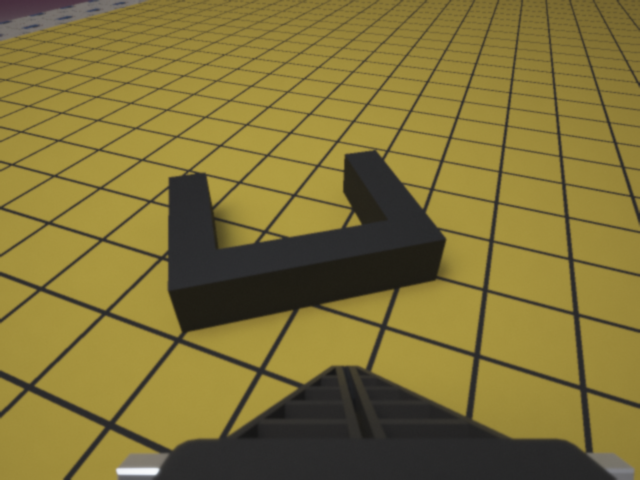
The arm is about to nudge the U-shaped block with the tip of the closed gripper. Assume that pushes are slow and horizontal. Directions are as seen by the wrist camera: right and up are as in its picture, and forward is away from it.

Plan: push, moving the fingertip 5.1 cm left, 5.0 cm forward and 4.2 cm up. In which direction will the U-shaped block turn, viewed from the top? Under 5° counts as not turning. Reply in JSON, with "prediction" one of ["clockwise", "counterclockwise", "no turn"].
{"prediction": "clockwise"}
